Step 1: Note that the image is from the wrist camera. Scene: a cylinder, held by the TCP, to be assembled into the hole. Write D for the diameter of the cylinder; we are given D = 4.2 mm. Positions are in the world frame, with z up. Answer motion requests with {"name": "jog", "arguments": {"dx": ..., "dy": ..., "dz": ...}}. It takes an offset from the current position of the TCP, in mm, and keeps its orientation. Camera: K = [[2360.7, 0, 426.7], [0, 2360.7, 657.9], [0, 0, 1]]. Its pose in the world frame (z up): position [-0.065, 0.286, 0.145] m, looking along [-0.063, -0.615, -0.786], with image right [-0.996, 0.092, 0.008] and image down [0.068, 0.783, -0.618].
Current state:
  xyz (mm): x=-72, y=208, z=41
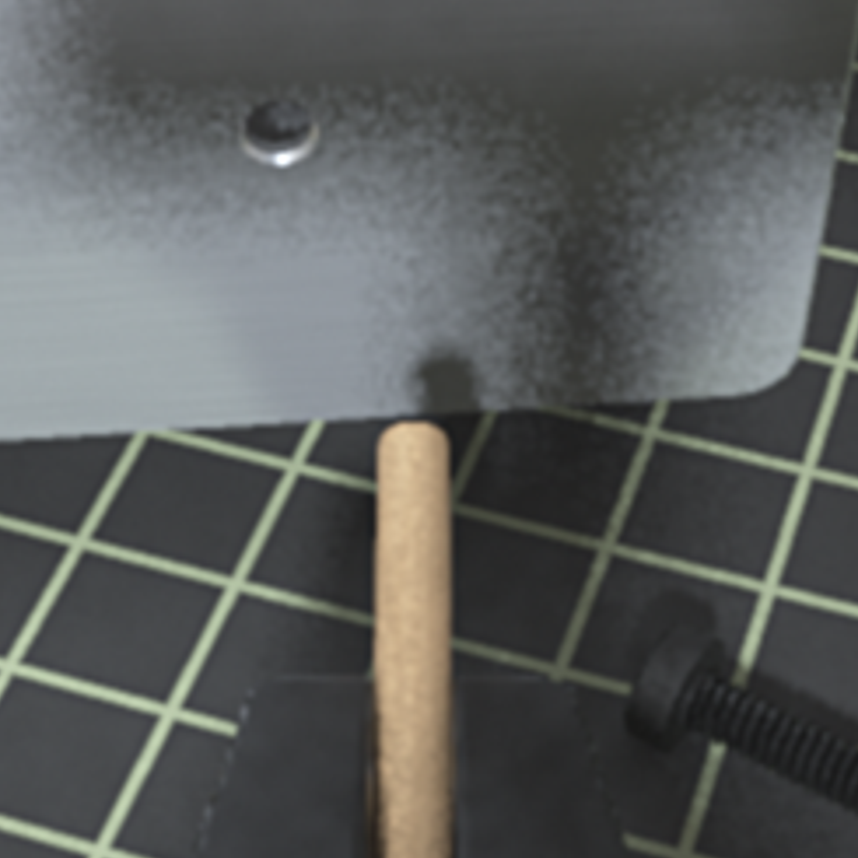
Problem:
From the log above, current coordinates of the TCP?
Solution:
x=-72, y=208, z=41

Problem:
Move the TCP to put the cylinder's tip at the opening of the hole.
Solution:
{"name": "jog", "arguments": {"dx": 7, "dy": -29, "dz": 0}}

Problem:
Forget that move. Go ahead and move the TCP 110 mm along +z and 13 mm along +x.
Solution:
{"name": "jog", "arguments": {"dx": 13, "dy": 0, "dz": 110}}
